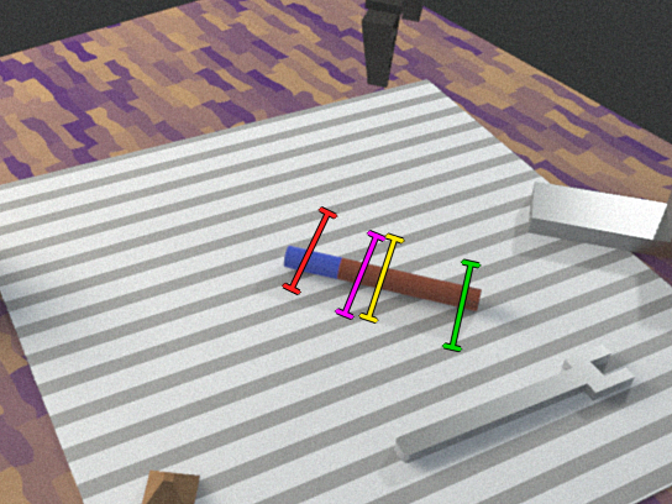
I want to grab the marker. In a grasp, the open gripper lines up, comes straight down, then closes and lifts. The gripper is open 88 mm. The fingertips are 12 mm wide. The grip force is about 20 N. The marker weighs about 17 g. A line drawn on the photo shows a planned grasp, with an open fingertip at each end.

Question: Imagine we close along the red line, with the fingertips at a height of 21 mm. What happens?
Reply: The fingers miss it, and close on air.
